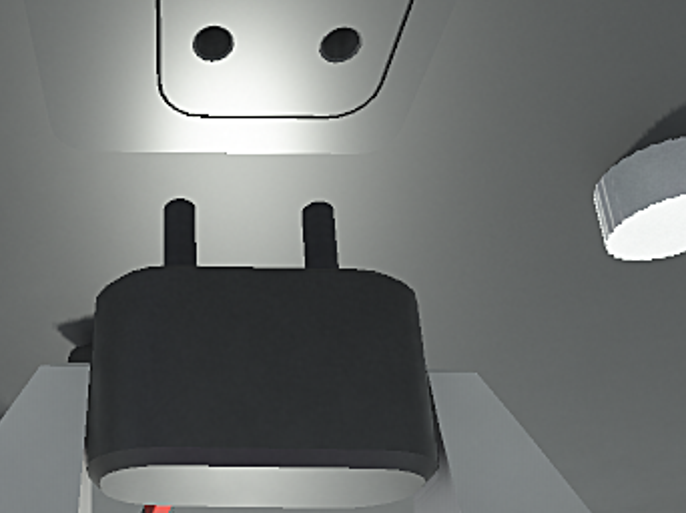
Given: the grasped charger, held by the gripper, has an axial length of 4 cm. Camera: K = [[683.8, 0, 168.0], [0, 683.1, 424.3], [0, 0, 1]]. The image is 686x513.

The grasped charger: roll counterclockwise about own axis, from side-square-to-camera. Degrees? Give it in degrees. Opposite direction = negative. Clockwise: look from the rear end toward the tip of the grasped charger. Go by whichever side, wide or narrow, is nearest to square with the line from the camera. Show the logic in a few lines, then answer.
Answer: Across its tip, its midline runs from (164, 205) to (332, 209)
Square to the camera, that would run from (165, 213) to (334, 200)
So it's rolled about 9° clockwise
Answer: -9

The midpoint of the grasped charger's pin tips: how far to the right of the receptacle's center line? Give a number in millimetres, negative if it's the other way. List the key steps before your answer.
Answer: Tip at (248, 207), receptacle at (276, 44)
Gap along the axis ≈ 27.8 mm
Pushed straight in, it lands at (243, 55)
Its miss has a component of 34.5 px left
Scale that way ≈ 6.75 px/mm
Offset = 34.5 / 6.75 = 5.1 mm
Answer: -5.1

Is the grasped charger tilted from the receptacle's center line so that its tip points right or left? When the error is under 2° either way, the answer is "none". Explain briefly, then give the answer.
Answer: Tip at (248, 207)
30 mm back along its center line: (256, 409)
If it were straight, that would be at (256, 409)
The difference has a component of 0.0 px left
At about 8.18 px/mm, that's 0.0 / 8.18 = 0.0 mm
Its rear end leans asin(0.0 / 30) = 0° that way
Answer: none

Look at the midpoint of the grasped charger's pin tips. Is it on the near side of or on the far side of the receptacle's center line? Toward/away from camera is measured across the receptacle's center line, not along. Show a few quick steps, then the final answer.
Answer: Tip at (248, 207), receptacle at (276, 44)
Gap along the axis ≈ 27.8 mm
Pushed straight in, it lands at (243, 55)
Its miss has a component of 6.4 px to the far side
Scale that way ≈ 5.62 px/mm
Offset = 6.4 / 5.62 = 1.1 mm
Answer: far side

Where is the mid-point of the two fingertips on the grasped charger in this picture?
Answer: (255, 374)
